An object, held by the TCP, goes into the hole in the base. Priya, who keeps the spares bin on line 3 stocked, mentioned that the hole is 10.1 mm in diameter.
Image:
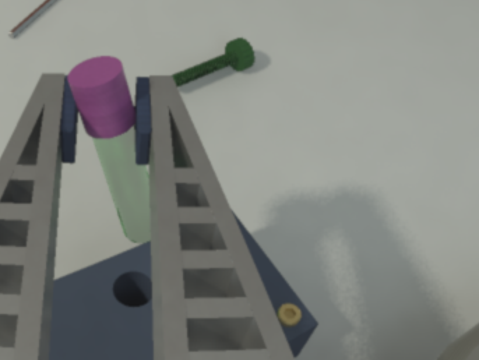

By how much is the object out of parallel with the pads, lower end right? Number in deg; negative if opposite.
15
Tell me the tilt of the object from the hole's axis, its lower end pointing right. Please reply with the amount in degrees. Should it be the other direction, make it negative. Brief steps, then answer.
Lower end at (143, 230)
30 mm back along its center line: (109, 117)
If it were straight, that would be at (153, 132)
The difference has a component of 46.2 px left
At about 5.62 px/mm, that's 46.2 / 5.62 = 8.2 mm
Its upper end leans asin(8.2 / 30) = 16° that way, so its lower end points right
Answer: 16
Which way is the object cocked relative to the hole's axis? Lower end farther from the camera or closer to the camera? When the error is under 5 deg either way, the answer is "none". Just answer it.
closer
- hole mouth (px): (133, 289)
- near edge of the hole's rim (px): (131, 307)
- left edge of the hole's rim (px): (112, 286)
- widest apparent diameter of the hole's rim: 42 px
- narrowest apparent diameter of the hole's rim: 36 px
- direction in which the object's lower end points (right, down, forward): [0.24, 0.81, 0.53]
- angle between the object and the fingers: 99 deg
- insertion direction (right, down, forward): [-0.01, 0.73, 0.68]
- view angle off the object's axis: 45 deg
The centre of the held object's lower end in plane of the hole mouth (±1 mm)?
no
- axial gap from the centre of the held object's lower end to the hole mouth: 24.6 mm
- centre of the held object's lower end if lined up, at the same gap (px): (139, 232)
